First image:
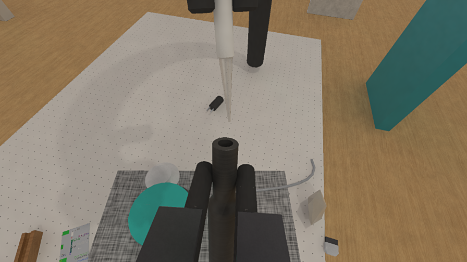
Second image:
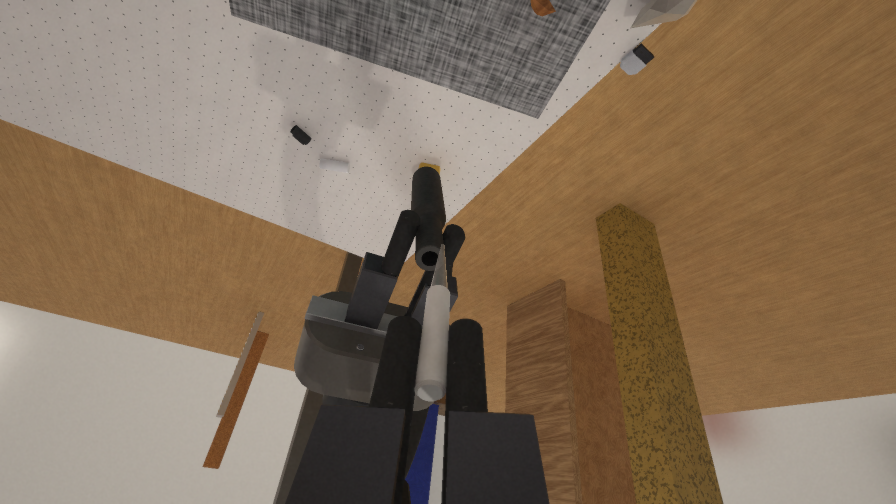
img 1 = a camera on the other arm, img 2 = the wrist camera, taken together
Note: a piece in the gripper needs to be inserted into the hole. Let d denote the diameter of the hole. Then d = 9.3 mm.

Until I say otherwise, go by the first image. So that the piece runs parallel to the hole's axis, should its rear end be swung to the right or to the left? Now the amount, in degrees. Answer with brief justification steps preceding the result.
Leading end at (229, 121)
50 mm back along its center line: (224, 36)
If it were straight, that would be at (232, 36)
The difference has a component of 7.7 px to the left
At about 1.88 px/mm, that's 7.7 / 1.88 = 4.1 mm
Its rear end leans asin(4.1 / 50) = 5° that way, so its leading end points to the right
Answer: 5° right
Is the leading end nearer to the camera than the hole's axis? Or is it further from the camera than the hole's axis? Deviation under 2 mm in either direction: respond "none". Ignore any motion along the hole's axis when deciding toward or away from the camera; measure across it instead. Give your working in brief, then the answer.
The first image: leading end at (229, 121), hole at (225, 143)
The second image: leading end at (442, 245), hole at (430, 258)
Let g be the gap along the axis, d the offset away from the first image's camera, and s the offset to the right in the first image
s ≈ 2.0 mm
In the first image it looks 13.9 mm out along the axis: 0.87 g + 0.49 d = 13.9
In the second image it looks -6.5 mm out along the axis: 0.51 g - 0.81 d + 0.29 s = -6.5
Solving: g = 8.2 mm, d = 13.9 mm
Answer: Further
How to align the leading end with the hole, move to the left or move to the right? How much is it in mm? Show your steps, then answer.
Leading end at (229, 121), hole at (225, 143)
Gap along the axis ≈ 8.2 mm
Pushed straight in, it lands at (228, 133)
Its miss has a component of 3.2 px to the right
Scale that way ≈ 1.58 px/mm
Offset = 3.2 / 1.58 = 2.0 mm
Answer: 2.0 mm left
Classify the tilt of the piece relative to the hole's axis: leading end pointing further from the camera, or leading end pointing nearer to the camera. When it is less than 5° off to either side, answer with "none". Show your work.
If it were straight, the piece would be seen about 67° from end-on
It's seen about 64° from end-on
Its rear end leans 67 - 64 = 3° nearer to the camera, so its leading end points further from the camera
Answer: none
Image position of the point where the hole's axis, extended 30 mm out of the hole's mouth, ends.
(226, 94)
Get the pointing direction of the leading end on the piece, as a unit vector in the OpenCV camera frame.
[0.04, 0.87, 0.48]
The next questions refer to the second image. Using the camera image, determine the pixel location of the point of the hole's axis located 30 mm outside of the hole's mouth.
(431, 291)
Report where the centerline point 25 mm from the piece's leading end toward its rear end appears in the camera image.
(440, 273)
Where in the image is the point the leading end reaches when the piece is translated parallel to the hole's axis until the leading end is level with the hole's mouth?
(441, 237)
